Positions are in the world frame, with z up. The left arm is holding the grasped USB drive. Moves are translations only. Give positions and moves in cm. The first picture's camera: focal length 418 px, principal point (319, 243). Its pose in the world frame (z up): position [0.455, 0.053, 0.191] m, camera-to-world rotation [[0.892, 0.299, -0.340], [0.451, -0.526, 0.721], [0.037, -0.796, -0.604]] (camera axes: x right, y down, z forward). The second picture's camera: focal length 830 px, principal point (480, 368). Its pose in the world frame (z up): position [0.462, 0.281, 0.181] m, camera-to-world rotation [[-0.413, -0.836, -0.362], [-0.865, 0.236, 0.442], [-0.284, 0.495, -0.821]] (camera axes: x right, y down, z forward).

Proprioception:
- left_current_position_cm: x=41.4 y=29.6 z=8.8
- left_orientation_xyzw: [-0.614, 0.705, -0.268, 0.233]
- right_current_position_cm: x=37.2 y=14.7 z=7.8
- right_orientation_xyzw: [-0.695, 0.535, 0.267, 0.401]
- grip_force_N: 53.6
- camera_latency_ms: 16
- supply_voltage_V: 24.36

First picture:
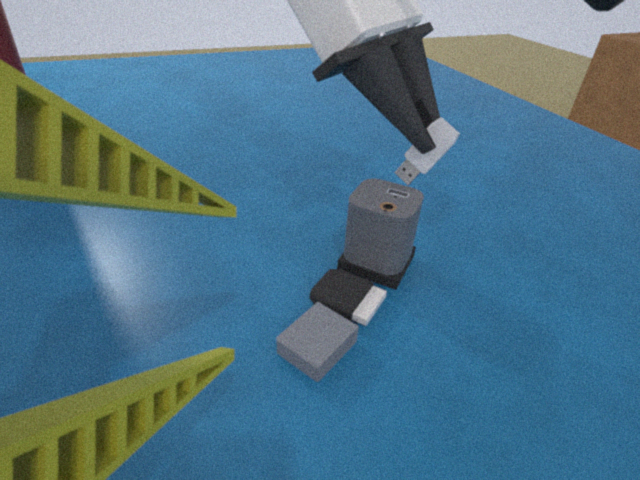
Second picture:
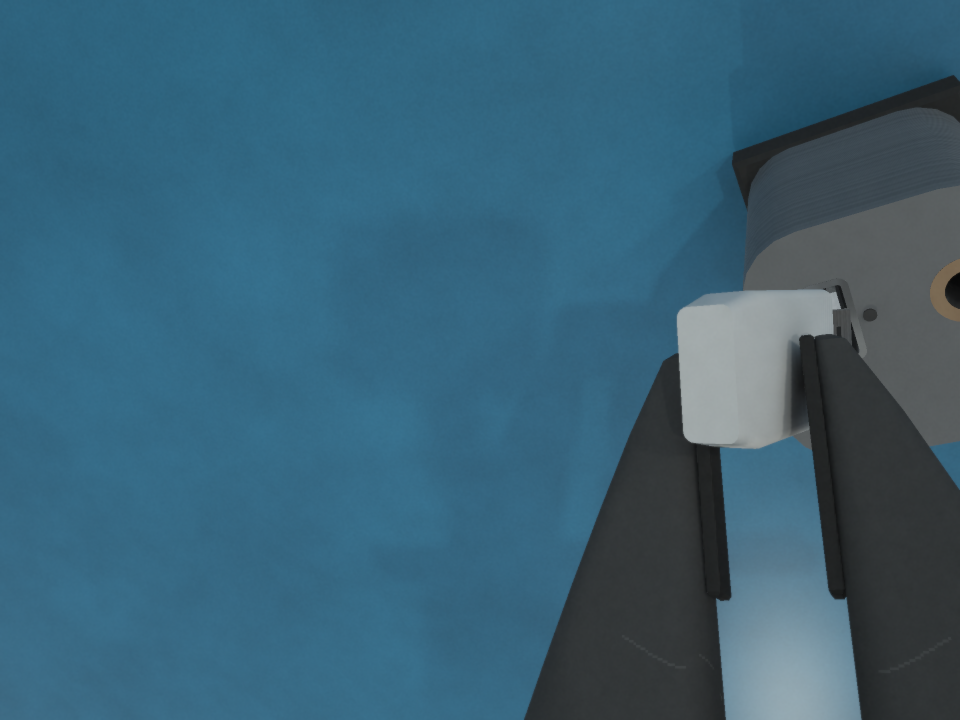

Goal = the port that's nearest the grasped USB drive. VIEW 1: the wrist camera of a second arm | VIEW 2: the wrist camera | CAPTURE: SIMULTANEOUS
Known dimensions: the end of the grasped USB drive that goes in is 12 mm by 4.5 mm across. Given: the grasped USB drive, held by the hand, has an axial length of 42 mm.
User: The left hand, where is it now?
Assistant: x=41.4 y=29.6 z=8.8
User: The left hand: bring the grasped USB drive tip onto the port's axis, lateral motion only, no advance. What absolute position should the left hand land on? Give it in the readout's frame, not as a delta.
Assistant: x=41.3 y=29.6 z=8.8
